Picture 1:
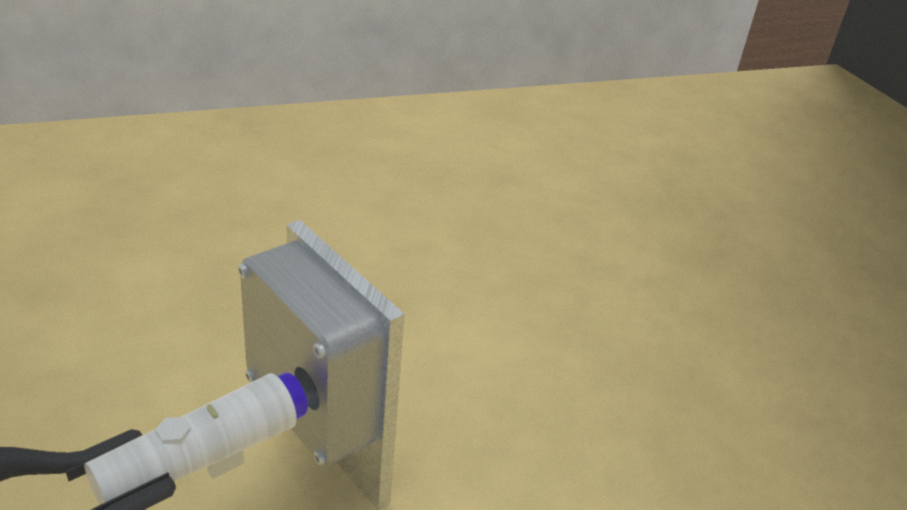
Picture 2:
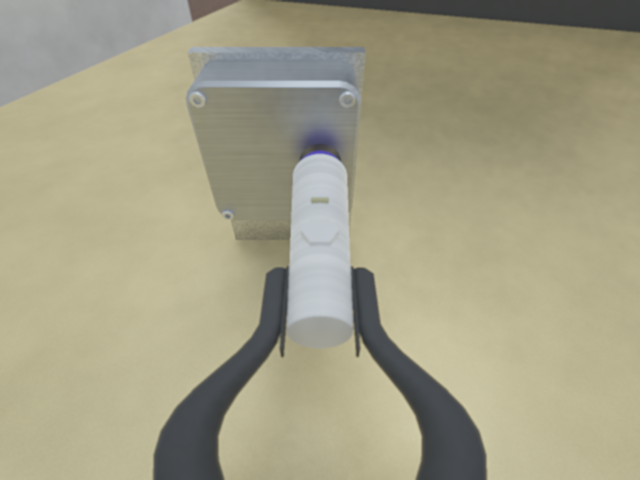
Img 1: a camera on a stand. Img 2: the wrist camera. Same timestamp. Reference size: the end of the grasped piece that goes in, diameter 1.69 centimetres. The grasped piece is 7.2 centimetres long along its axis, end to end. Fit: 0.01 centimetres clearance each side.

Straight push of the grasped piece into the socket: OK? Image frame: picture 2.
Yes. It's lined up and straight, so push it straight in.
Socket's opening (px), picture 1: (306, 388)
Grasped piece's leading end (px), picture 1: (295, 393)
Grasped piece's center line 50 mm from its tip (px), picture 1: (162, 456)
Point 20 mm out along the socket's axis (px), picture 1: (257, 411)
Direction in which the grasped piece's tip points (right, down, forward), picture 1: [0.77, -0.32, 0.56]
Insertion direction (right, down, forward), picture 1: [0.77, -0.32, 0.56]
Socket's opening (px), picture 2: (320, 162)
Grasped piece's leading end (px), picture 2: (319, 168)
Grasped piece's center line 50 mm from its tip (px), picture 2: (319, 265)
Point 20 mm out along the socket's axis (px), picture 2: (320, 193)
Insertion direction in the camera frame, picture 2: [0.00, -0.72, 0.69]
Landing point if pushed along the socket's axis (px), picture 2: (319, 162)
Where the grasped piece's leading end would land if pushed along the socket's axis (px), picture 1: (306, 388)

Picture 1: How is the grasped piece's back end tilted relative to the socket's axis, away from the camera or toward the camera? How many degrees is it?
Away, 0.1 degrees

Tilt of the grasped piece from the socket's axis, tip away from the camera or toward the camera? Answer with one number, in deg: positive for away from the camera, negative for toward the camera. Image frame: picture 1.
-0.1
